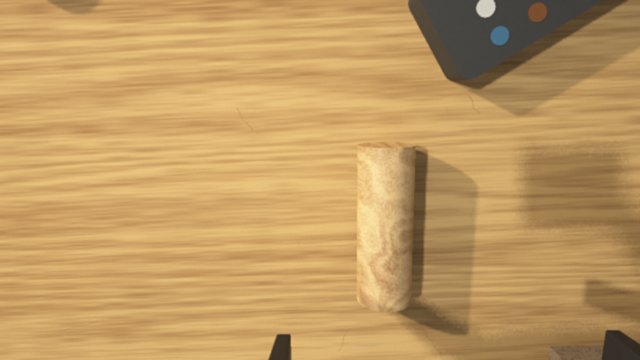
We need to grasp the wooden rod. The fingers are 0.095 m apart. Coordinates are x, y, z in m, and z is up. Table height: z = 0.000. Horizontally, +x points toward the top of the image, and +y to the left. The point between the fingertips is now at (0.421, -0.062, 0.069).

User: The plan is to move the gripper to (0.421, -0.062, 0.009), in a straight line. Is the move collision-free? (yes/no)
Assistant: yes
